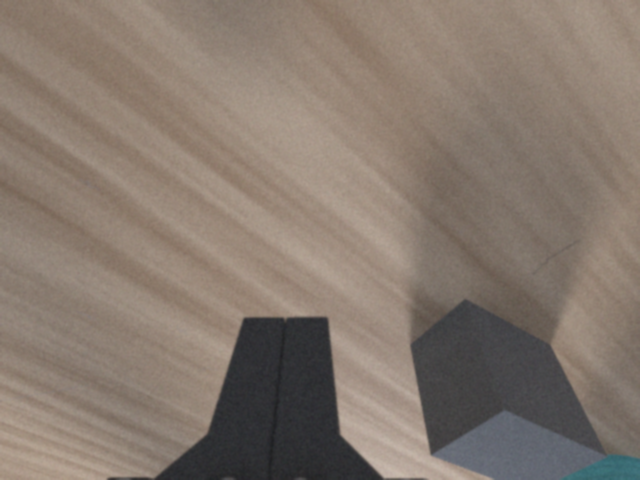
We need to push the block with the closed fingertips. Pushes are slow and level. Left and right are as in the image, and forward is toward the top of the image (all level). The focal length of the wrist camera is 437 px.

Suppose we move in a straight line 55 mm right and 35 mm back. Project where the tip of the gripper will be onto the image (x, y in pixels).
[500, 428]

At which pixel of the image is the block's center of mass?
[497, 394]

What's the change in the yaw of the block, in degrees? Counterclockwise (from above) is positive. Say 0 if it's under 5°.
0

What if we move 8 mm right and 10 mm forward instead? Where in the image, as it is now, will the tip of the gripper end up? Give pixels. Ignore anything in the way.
[327, 306]

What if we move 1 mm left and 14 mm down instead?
[289, 293]

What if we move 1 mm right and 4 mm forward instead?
[290, 326]

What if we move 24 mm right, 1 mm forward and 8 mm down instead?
[394, 310]

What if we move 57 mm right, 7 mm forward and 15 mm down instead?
[533, 271]

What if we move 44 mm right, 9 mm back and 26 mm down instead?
[456, 287]
